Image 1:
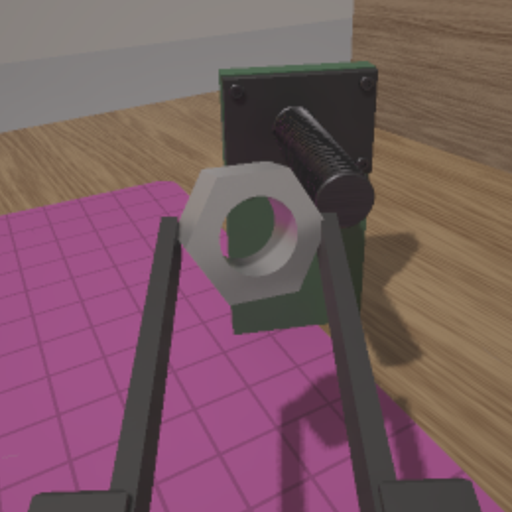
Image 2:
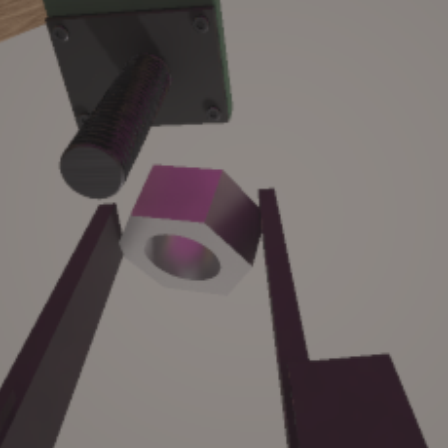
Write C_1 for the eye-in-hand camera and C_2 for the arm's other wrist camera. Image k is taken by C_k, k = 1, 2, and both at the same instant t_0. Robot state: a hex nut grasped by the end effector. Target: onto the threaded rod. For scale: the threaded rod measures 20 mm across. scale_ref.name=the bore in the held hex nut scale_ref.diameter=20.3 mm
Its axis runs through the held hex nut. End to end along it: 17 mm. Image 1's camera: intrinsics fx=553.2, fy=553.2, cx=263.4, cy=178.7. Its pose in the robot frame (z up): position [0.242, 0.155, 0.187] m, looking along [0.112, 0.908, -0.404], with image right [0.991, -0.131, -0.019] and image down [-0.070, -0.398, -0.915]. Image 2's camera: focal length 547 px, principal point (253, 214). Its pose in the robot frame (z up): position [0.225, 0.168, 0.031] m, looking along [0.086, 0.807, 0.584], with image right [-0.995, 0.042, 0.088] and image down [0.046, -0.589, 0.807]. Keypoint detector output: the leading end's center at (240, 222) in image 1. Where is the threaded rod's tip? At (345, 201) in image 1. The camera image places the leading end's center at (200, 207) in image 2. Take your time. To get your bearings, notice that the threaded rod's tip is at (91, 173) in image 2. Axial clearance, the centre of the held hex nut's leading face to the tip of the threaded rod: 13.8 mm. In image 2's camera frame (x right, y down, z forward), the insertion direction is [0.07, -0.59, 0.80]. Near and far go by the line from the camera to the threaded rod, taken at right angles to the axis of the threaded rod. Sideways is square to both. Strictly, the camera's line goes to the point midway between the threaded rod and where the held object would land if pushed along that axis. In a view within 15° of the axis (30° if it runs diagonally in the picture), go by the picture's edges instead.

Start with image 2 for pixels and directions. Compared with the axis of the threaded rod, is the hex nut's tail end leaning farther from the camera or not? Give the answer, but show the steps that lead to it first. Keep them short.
If it were straight, the hex nut would be seen about 37° from end-on
It's seen about 54° from end-on
Its tail end leans 54 - 37 = 17° farther from the camera, so its leading end points closer to the camera
Answer: Yes
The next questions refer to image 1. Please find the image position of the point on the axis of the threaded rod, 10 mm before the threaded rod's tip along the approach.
(355, 216)
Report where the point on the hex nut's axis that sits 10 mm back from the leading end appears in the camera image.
(251, 230)
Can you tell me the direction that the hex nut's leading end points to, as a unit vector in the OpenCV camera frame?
[-0.32, -0.13, 0.94]
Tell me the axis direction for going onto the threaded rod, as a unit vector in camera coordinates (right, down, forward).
[-0.16, -0.40, 0.90]
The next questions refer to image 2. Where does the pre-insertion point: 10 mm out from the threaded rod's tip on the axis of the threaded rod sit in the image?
(80, 192)
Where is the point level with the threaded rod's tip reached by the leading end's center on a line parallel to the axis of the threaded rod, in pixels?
(207, 180)
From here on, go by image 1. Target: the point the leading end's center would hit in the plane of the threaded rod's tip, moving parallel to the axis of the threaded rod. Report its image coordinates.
(234, 200)
